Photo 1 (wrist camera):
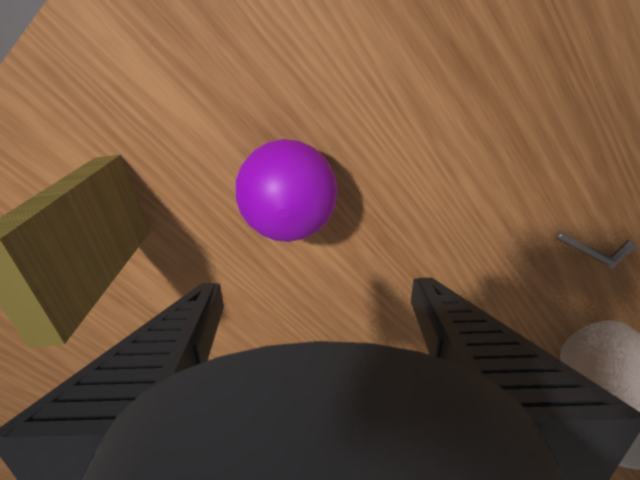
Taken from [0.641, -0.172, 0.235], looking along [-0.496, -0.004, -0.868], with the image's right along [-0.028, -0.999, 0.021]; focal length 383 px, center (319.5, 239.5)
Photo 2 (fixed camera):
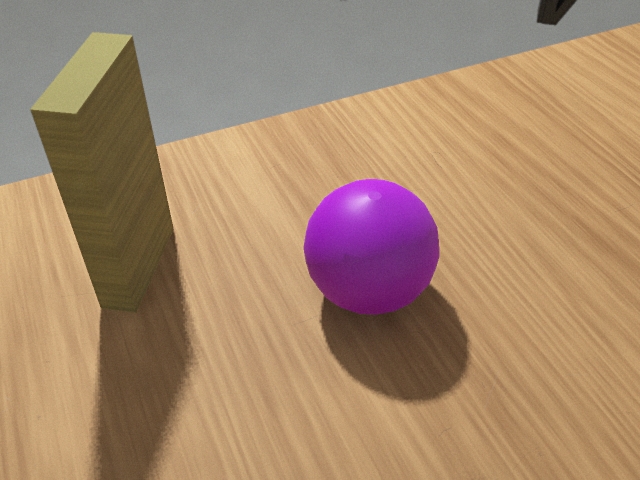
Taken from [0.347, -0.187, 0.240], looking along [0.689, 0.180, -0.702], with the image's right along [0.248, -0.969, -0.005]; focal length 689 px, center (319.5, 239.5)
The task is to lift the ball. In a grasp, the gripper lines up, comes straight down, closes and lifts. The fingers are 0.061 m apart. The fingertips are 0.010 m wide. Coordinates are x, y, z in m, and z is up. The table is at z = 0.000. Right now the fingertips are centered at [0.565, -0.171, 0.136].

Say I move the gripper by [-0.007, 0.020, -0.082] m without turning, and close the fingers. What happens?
It slips out of the fingers as they lift.

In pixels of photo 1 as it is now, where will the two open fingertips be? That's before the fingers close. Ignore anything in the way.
[218, 208] and [336, 205]

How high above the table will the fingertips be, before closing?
0.054 m
